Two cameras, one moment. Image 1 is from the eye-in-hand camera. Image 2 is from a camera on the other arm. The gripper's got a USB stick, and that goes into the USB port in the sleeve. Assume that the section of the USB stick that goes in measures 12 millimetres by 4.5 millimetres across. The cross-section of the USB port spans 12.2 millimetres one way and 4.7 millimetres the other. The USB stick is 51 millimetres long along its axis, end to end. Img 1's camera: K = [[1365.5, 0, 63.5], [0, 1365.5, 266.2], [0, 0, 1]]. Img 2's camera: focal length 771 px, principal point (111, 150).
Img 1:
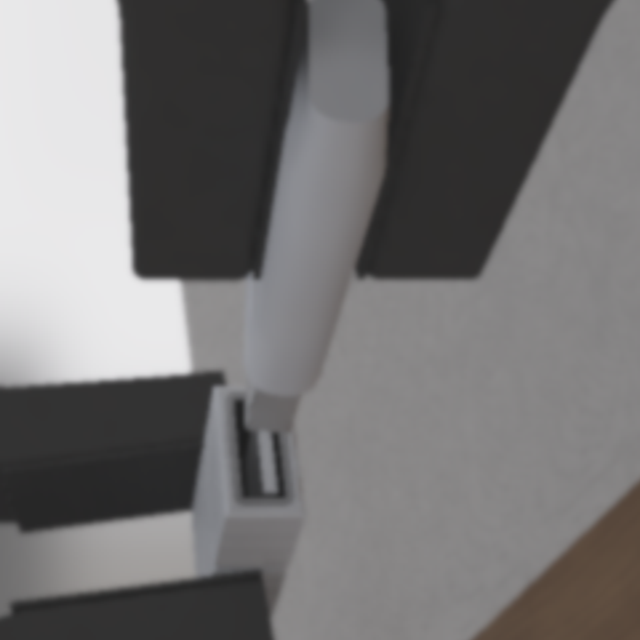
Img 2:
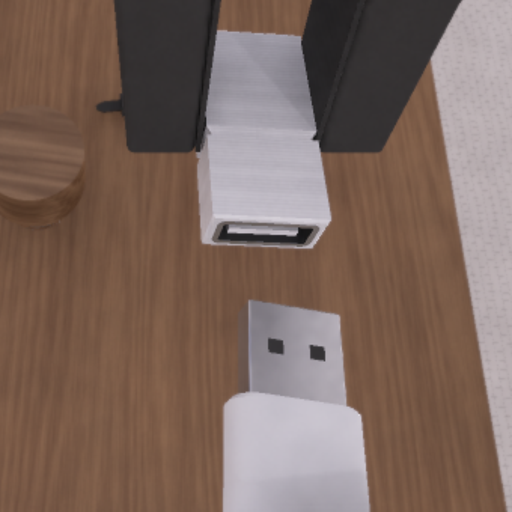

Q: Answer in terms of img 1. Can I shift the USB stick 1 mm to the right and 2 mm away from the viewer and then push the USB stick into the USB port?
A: Not yet. That move goes the wrong way. Tilt the USB stick's tail end 5 degrees away from the viewer, pivoting on its leading end. Turn it 6 degrees anticlockwise, as seen from its tail end. Shift the USB stick 1 mm to the right and 2 mm toward the viewer. Then guide it straight in.
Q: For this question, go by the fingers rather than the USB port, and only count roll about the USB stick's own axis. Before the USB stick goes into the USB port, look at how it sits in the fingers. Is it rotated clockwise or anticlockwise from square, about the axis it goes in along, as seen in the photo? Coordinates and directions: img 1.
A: It's rotated clockwise from square.
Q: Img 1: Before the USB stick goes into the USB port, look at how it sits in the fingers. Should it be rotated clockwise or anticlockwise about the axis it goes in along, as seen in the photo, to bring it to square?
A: It should be rotated anticlockwise.
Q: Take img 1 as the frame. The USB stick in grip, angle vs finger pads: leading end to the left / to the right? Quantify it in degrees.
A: right, 1 degree
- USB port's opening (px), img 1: (258, 447)
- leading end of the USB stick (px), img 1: (268, 378)
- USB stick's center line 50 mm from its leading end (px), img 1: (346, 58)
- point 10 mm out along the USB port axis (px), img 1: (270, 400)
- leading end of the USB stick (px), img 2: (288, 312)
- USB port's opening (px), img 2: (264, 234)
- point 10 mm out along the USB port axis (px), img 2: (272, 303)
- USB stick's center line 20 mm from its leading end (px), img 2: (295, 478)
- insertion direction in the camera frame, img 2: [0.01, -0.84, 0.55]
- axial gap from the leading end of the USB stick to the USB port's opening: 11 mm
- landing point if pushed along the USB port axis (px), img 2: (278, 234)
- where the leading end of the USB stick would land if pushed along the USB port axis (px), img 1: (255, 432)
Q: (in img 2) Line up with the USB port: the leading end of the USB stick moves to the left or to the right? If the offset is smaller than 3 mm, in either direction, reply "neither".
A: neither
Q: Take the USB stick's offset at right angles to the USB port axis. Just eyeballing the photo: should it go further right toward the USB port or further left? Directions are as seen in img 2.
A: It should go further left.
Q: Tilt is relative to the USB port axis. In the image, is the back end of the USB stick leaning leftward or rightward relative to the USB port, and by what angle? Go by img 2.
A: Leftward, 4°
